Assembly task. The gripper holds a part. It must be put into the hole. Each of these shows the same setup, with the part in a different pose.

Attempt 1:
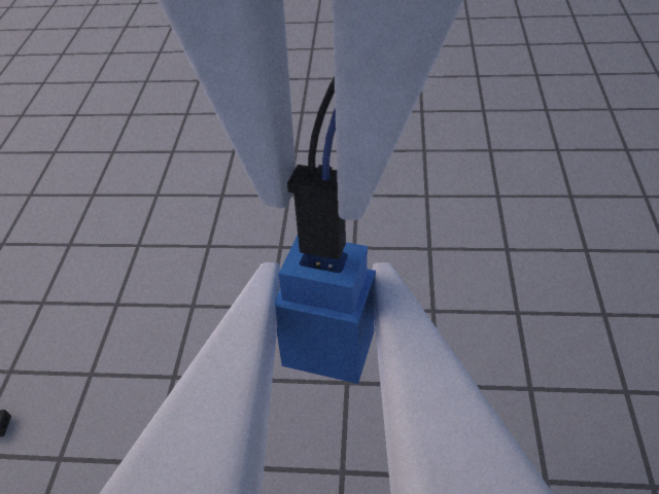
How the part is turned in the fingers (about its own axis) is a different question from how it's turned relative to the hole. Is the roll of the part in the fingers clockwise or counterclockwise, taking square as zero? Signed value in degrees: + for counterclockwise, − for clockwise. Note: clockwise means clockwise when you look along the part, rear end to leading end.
0

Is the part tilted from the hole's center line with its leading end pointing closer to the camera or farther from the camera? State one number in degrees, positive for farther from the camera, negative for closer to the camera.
0
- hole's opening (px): (323, 259)
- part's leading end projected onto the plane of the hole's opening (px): (323, 260)
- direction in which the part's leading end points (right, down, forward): [0.04, 0.73, 0.69]

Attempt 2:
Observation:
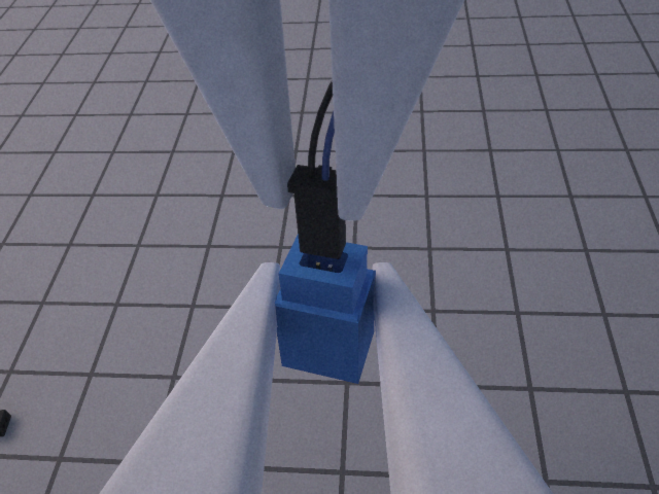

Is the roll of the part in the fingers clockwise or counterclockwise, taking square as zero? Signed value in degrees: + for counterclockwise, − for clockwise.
0

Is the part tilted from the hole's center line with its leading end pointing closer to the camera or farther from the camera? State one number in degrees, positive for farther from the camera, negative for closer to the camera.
0
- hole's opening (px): (323, 259)
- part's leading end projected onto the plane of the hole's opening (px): (323, 259)
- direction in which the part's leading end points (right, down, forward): [0.04, 0.72, 0.69]
